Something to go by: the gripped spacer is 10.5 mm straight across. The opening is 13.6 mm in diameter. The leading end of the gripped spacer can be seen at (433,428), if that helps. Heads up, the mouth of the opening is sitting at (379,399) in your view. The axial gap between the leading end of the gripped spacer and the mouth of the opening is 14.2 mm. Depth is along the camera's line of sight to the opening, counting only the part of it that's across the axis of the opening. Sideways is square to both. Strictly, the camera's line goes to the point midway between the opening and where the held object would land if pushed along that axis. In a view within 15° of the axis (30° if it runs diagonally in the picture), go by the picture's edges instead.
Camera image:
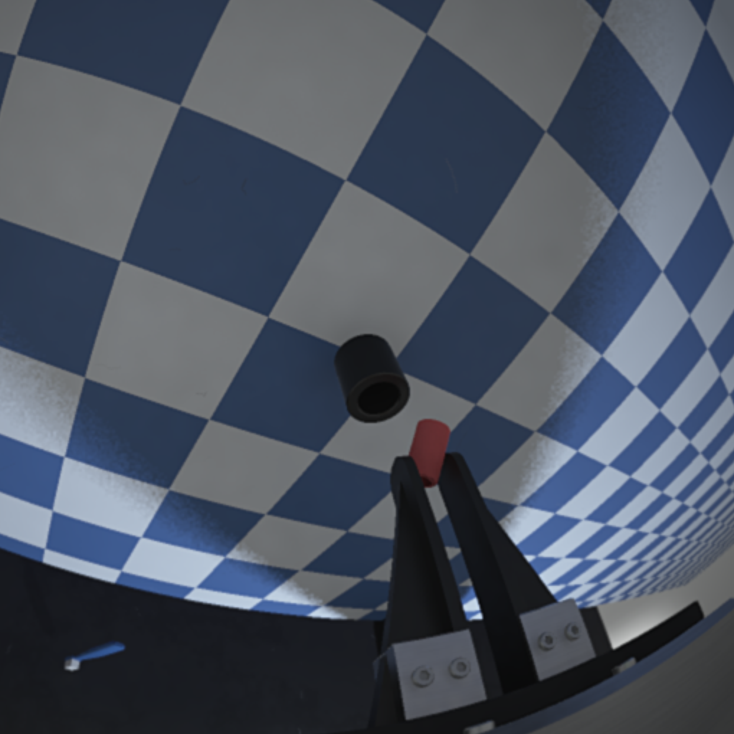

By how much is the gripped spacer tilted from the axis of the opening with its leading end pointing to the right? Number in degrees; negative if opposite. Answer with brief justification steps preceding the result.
Leading end at (433,428)
10 mm back along its center line: (425,458)
If it were straight, that would be at (444,452)
The difference has a component of 19.5 px to the left
At about 3.48 px/mm, that's 19.5 / 3.48 = 5.6 mm
Its tail end leans asin(5.6 / 10) = 34° that way, so its leading end points to the right
=> +34

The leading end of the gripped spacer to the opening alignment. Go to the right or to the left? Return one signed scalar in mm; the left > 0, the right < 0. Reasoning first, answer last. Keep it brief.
Leading end at (433,428), opening at (379,399)
Gap along the axis ≈ 14.2 mm
Pushed straight in, it lands at (419,396)
Its miss has a component of 37.9 px to the right
Scale that way ≈ 3.13 px/mm
Offset = 37.9 / 3.13 = 12.1 mm
=> +12.1
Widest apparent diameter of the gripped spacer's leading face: 34 px
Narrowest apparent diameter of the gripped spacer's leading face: 16 px
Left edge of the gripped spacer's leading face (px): (417,426)
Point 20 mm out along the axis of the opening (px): (396,446)
